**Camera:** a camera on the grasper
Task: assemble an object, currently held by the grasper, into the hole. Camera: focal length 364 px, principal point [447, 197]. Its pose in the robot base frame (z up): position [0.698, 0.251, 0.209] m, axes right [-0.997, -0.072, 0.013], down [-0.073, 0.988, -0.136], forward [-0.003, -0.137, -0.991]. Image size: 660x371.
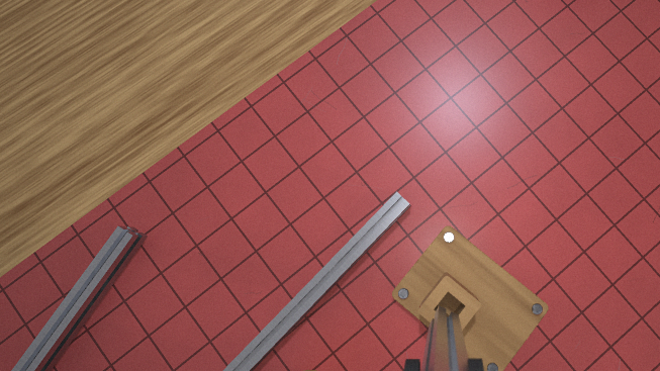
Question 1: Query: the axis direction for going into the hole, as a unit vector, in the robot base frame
[0.00, 0.00, -1.00]
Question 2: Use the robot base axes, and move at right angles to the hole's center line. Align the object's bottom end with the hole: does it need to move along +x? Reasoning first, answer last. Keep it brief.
Move right ≈ 2.8 mm, along [-1.00, -0.07, 0.00]
Move down in the image ≈ -4.1 mm, along [-0.07, 1.00, 0.00]
x: 2.8 × -1.0 + -4.1 × -0.07 = -2.5 mm
Final answer: No
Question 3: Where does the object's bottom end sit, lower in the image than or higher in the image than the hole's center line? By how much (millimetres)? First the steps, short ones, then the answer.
Tip at [443, 320], hole at [449, 307]
Gap along the axis ≈ 9.1 mm
Pushed straight in, it lands at [443, 316]
Its miss has a component of 8.8 px down in the image
Scale that way ≈ 2.17 px/mm
Offset = 8.8 / 2.17 = 4.1 mm
Final answer: Lower, 4.1 mm
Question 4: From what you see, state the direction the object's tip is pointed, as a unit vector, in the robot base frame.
[0.00, 0.00, -1.00]
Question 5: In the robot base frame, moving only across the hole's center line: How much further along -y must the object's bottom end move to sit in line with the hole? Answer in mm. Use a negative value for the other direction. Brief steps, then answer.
Move right ≈ 2.8 mm, along [-1.00, -0.07, 0.00]
Move down in the image ≈ -4.1 mm, along [-0.07, 1.00, 0.00]
y: 2.8 × -0.07 + -4.1 × 1.0 = -4.3 mm
Final answer: +4.3
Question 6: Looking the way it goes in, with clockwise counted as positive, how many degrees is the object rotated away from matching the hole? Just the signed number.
-13
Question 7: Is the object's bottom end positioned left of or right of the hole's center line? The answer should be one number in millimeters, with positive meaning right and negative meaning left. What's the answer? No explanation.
-2.8
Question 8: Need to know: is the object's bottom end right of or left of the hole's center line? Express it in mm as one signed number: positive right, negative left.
-2.8
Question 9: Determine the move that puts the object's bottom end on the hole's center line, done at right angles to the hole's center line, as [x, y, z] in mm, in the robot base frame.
[-2.5, -4.3, 0.0]
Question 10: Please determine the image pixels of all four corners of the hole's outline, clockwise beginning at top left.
[447, 291], [465, 306], [451, 324], [433, 309]
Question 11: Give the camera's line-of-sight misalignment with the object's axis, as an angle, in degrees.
11°
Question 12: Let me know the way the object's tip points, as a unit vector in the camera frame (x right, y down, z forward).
[-0.01, 0.14, 0.99]
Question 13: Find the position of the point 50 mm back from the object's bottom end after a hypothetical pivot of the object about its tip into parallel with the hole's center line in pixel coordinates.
[444, 352]
